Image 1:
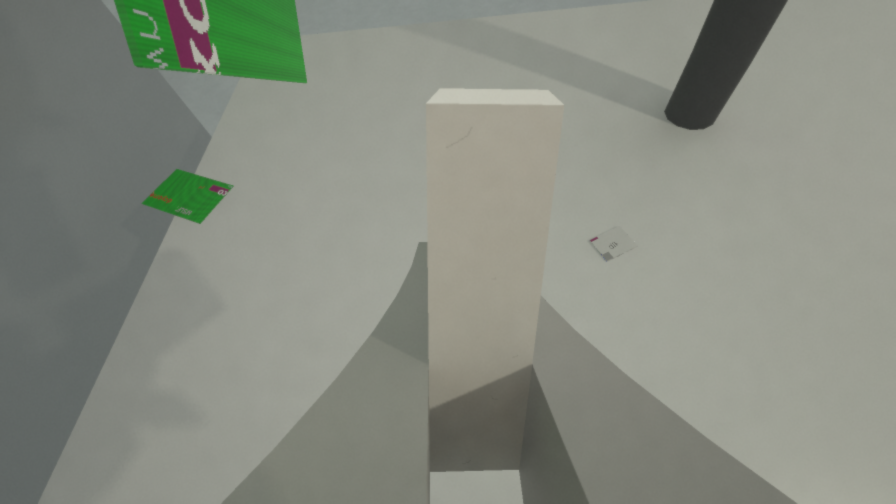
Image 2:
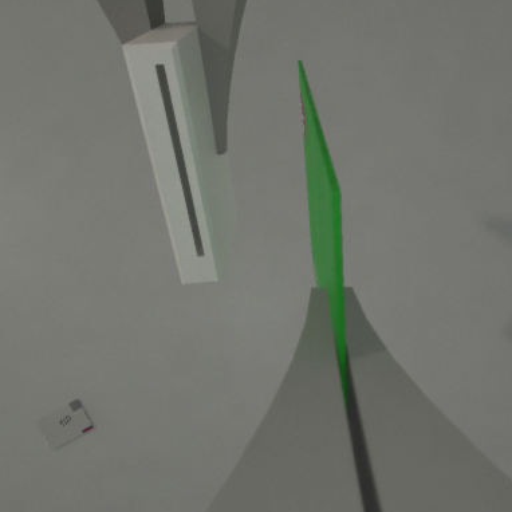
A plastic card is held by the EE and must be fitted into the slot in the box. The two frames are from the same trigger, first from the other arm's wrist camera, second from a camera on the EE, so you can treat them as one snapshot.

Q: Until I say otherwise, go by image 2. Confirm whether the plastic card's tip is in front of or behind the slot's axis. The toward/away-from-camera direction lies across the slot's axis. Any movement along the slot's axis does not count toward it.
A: in front

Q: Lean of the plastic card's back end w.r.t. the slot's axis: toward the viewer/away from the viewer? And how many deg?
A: toward, 1°

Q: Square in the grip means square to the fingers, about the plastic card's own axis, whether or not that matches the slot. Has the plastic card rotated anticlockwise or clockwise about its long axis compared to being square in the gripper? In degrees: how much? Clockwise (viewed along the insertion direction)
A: anticlockwise, 4°

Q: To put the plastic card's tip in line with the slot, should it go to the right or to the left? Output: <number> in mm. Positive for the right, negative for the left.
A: -33.1

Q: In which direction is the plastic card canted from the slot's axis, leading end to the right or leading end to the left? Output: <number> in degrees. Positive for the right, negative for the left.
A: -1

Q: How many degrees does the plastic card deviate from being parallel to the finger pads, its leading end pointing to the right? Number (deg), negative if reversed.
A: -1
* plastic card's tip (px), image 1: (255, 78)
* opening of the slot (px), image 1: (458, 93)
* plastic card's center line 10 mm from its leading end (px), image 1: (241, 9)
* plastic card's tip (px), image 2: (307, 165)
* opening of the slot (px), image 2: (182, 171)
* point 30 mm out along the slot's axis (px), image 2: (159, 217)
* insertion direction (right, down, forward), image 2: [-0.05, -0.56, 0.83]
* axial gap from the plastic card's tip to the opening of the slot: 2.0 mm
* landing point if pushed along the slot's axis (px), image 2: (306, 163)
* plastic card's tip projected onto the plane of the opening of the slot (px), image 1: (257, 91)

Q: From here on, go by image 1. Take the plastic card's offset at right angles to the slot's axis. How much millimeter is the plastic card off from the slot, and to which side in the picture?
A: 34.3 mm to the left

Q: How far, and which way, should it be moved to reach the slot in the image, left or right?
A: 34.3 mm right
